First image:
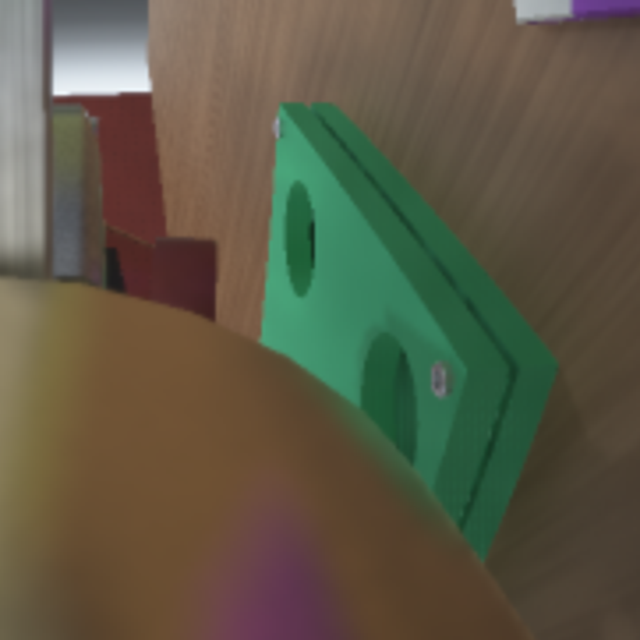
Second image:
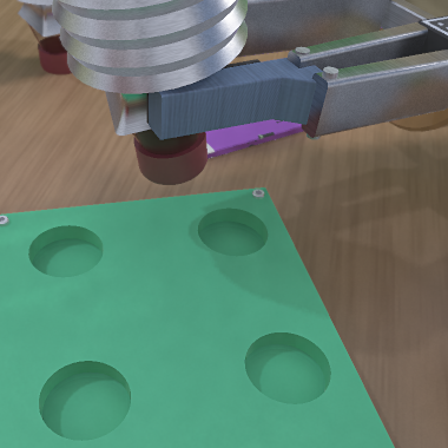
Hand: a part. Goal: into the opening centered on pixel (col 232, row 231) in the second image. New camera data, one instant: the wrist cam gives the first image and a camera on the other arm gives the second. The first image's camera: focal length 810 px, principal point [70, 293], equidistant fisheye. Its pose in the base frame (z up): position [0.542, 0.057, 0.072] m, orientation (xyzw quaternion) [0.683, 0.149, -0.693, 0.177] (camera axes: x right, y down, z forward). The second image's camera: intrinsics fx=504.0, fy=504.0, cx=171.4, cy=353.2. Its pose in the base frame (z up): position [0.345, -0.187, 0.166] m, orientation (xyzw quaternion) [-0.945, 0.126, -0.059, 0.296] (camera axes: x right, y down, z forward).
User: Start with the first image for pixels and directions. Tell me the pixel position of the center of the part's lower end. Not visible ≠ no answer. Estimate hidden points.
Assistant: [215, 305]

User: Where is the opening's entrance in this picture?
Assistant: [386, 413]

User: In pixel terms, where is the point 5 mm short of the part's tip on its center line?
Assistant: [190, 304]

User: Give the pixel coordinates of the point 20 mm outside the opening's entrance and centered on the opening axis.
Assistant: [286, 420]

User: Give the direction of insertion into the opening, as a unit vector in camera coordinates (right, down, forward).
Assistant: [1.00, -0.04, -0.02]

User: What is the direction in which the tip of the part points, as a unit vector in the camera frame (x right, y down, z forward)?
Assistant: [0.98, 0.04, -0.17]

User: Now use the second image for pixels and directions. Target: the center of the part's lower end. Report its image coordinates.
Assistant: [173, 163]

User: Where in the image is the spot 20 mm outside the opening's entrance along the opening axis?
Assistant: [239, 193]

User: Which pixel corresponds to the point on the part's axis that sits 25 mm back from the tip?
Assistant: [164, 103]

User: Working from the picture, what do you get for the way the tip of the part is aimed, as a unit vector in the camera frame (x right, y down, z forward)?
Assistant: [0.13, 0.53, 0.84]

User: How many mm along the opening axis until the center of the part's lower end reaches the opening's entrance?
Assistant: 30.1 mm

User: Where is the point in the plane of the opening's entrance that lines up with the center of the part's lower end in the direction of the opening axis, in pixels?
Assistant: [170, 223]

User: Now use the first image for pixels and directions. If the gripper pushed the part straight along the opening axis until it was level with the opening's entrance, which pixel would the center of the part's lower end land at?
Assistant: [356, 300]

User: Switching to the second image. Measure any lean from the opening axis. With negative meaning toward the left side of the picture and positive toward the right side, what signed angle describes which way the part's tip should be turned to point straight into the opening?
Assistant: -9°

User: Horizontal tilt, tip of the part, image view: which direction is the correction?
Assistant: Left

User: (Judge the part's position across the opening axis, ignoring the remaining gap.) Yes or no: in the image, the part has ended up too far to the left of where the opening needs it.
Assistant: Yes

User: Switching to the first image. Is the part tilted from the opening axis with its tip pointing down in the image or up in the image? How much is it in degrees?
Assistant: 5° down

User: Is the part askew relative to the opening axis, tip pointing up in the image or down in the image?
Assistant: down
